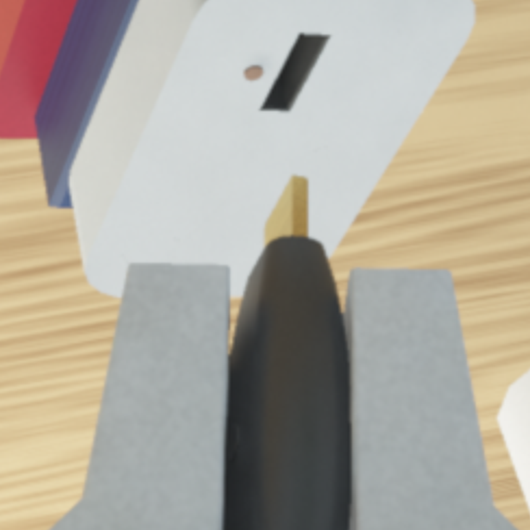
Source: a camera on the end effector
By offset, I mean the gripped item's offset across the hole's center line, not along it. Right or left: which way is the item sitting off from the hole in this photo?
left
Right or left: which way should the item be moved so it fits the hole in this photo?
right
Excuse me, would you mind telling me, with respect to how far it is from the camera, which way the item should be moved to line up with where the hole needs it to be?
Nearer the camera
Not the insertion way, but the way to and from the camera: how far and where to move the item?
2 mm closer to the camera
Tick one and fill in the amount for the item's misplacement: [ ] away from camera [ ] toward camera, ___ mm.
Away from camera, 2 mm
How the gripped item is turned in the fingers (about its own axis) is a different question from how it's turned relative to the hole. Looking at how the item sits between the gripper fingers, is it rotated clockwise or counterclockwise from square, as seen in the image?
Clockwise
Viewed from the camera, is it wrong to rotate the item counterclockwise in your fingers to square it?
No
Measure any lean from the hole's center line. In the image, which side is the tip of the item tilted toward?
Right
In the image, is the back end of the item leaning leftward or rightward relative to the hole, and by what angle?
Leftward, 15°
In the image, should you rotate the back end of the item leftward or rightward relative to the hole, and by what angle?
Rightward, 15°
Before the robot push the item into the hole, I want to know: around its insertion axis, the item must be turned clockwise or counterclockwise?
Clockwise
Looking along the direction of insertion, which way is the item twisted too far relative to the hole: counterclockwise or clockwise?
counterclockwise
